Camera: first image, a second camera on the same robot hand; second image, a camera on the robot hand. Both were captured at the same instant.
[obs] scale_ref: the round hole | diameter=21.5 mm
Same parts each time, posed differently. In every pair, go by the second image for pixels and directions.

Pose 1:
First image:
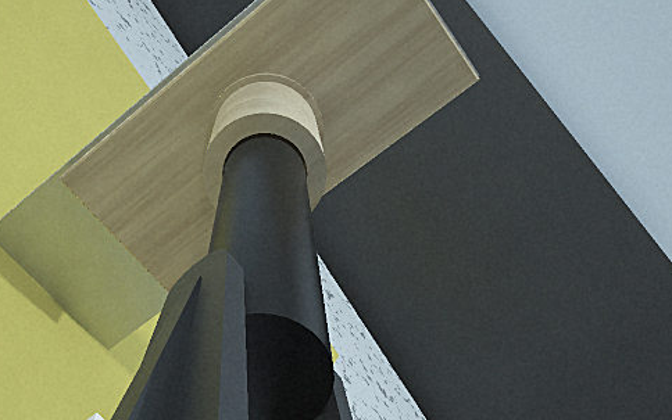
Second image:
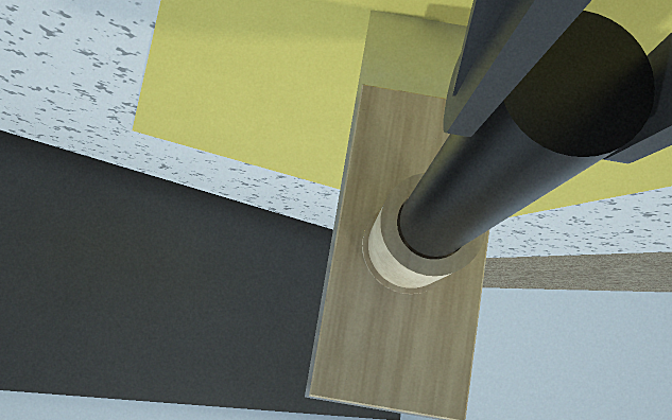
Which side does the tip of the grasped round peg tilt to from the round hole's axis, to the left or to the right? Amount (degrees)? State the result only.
0°
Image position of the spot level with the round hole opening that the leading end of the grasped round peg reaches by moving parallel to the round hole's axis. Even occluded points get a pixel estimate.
[433, 223]

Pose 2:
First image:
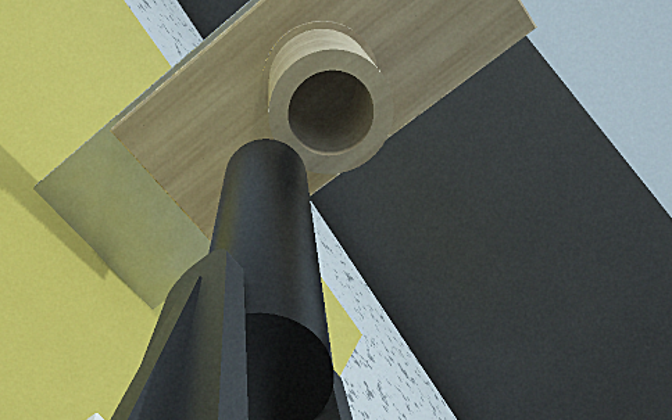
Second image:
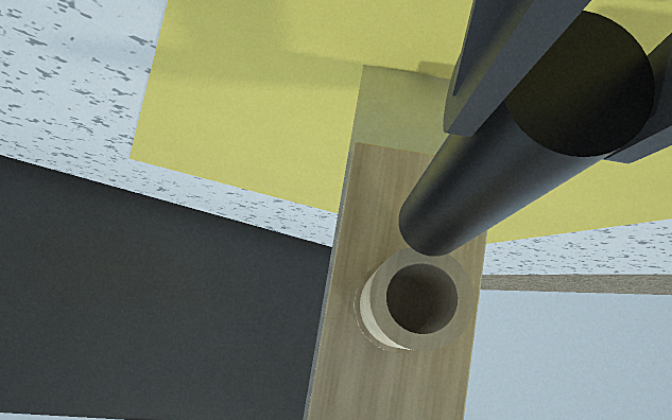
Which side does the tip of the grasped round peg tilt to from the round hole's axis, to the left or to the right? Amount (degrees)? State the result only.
0°
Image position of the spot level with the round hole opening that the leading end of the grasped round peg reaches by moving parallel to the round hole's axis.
[428, 226]
